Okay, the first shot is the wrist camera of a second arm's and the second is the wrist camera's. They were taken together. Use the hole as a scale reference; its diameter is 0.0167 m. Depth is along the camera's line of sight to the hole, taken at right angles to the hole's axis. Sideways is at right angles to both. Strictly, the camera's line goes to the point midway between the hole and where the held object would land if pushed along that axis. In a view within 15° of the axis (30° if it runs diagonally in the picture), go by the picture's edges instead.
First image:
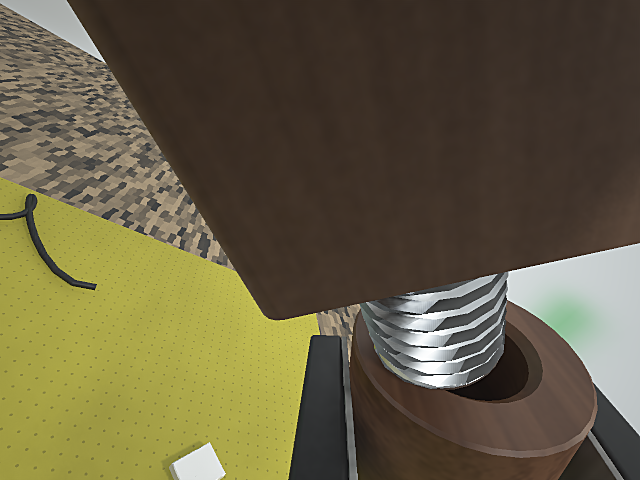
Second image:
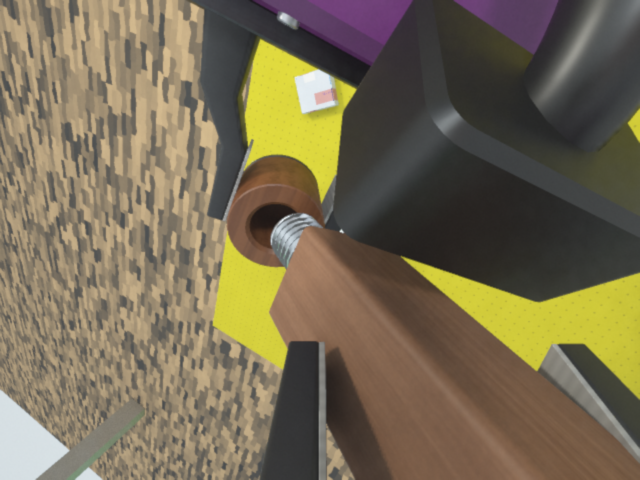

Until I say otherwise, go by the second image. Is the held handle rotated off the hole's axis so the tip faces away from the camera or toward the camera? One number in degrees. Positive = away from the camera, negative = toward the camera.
3
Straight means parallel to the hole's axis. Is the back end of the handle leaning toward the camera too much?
Yes
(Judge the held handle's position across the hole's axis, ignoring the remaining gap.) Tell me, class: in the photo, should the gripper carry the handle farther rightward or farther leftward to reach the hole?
It should carry it farther leftward.
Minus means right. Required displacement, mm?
5.5 mm
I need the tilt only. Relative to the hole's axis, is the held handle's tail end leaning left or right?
right
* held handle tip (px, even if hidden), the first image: [434, 332]
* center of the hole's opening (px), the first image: [462, 341]
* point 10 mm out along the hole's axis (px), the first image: [480, 280]
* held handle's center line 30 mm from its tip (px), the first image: [395, 92]
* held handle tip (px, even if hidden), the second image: [294, 235]
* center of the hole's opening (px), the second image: [276, 229]
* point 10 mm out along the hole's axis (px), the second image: [275, 247]
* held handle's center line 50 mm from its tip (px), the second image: [396, 360]
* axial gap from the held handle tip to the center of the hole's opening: 3.3 mm
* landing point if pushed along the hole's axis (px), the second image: [294, 229]
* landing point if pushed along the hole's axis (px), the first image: [429, 351]
